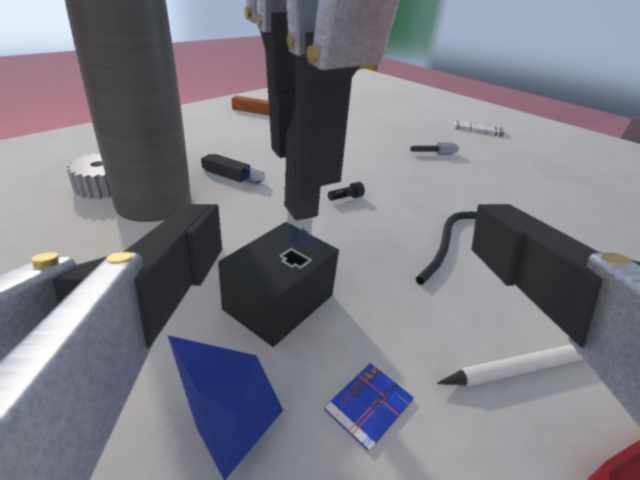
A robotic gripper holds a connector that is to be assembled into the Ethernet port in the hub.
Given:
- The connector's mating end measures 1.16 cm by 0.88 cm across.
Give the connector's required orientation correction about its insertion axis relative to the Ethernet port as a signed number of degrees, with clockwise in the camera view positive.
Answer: -27°

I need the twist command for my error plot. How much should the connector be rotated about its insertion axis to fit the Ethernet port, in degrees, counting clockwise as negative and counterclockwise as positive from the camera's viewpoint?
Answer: 27°

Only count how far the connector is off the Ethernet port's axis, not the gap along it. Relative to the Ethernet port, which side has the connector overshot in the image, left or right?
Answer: Right
